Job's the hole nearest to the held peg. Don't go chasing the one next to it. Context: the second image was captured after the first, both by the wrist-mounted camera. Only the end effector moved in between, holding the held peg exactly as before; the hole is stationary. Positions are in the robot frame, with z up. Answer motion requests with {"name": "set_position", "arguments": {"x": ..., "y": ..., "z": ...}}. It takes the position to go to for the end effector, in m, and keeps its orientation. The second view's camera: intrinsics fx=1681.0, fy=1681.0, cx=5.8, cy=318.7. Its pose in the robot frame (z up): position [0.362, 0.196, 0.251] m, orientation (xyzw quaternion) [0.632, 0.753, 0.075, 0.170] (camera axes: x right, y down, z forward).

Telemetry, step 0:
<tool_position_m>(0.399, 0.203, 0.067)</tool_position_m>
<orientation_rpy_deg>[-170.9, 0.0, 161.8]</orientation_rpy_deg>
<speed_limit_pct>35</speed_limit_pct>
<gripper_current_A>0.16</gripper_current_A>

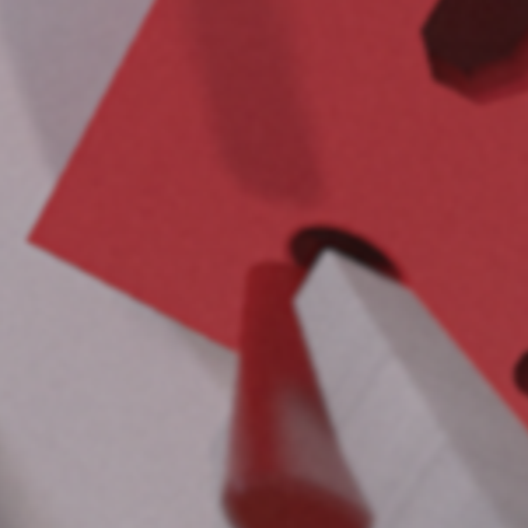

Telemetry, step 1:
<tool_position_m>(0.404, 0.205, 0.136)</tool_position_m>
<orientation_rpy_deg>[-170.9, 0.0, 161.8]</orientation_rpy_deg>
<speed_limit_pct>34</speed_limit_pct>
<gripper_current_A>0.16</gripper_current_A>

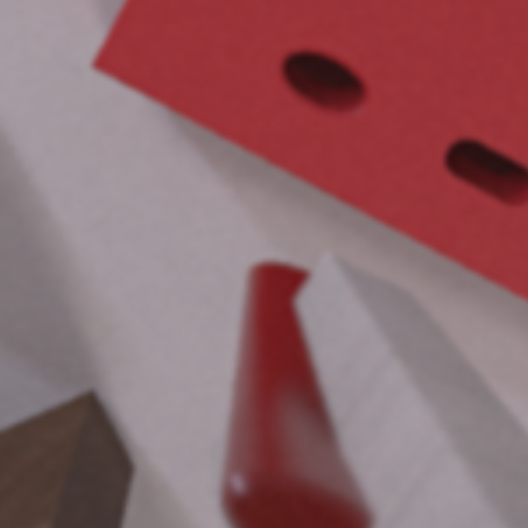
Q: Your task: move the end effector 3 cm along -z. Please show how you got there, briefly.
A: Now at (0.404, 0.205, 0.136)
Move by (0.000, 0.000, -0.030)
x: 0.404 + 0.000 = 0.404
y: 0.205 + 0.000 = 0.205
z: 0.136 - 0.030 = 0.106
Final answer: {"name": "set_position", "arguments": {"x": 0.404, "y": 0.205, "z": 0.106}}
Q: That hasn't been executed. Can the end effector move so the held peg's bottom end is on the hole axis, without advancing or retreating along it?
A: {"name": "set_position", "arguments": {"x": 0.399, "y": 0.207, "z": 0.136}}
